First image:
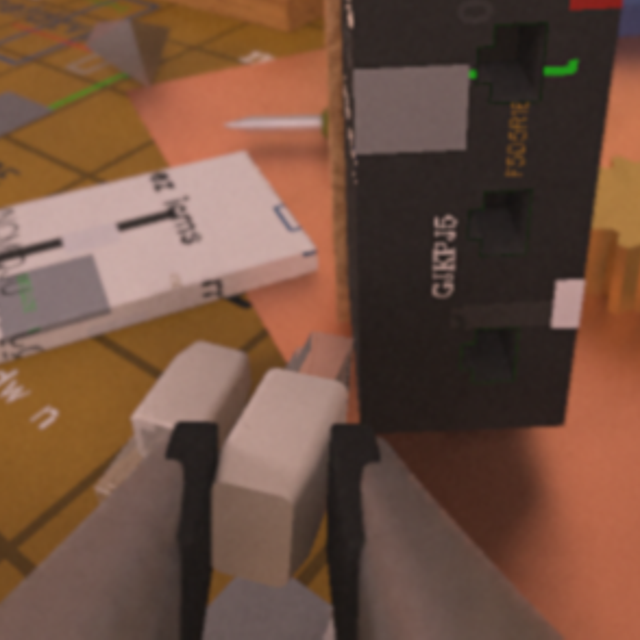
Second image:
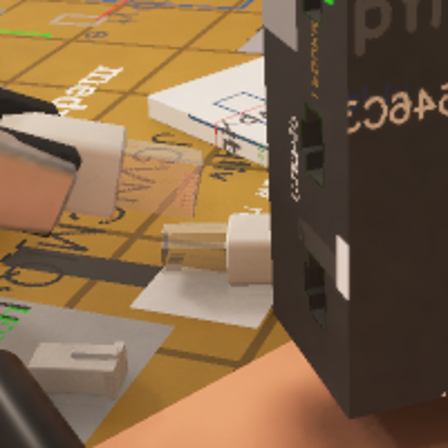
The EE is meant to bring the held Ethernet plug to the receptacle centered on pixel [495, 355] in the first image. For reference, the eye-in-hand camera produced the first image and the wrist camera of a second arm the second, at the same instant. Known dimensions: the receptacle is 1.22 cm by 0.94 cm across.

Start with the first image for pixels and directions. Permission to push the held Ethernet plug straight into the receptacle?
No. Tilt the held Ethernet plug's rear end 13° to the right and 16° away from the viewer, pivoting on its tip. Twist it 4° anticlockwise, as seen from its rear end. Move the held Ethernet plug 27.1 mm to the right and 15.0 mm away from the viewer. Then slide it straight in.

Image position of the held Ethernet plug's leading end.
(330, 366)

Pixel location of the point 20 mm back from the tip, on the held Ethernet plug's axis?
(294, 441)

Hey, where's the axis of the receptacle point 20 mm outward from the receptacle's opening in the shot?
(521, 446)

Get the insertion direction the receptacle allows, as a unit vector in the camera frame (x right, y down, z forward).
[-0.01, -0.47, 0.88]

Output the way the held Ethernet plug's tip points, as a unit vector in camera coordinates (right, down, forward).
[0.27, -0.24, 0.93]

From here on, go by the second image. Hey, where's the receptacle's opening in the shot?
(317, 291)

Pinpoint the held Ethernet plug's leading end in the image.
(198, 184)

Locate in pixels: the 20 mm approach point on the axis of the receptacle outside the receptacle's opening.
(209, 314)

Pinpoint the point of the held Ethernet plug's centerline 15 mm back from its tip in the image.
(120, 172)

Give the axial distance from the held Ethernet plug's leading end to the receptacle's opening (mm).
12.5

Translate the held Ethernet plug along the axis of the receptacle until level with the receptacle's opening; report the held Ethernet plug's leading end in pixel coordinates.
(259, 173)

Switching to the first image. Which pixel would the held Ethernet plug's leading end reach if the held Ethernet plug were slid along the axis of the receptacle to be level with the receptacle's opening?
(327, 314)
